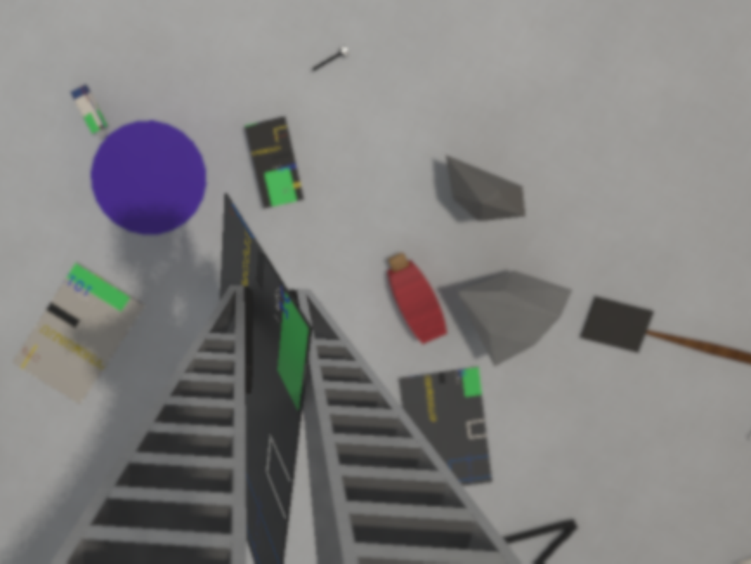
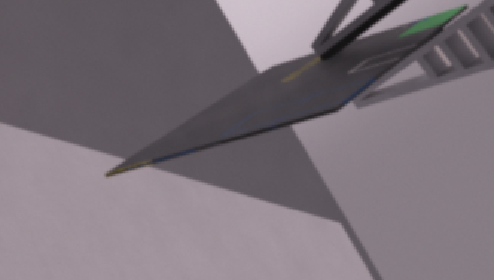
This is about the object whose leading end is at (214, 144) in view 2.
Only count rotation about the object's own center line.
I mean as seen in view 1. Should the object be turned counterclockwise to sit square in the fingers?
No
